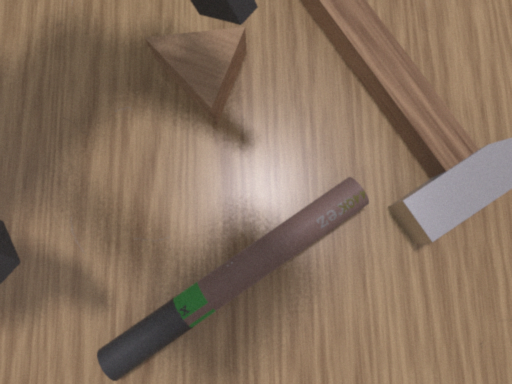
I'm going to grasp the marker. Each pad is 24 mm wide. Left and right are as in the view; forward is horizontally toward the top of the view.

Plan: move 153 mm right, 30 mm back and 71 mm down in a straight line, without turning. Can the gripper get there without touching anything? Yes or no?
No
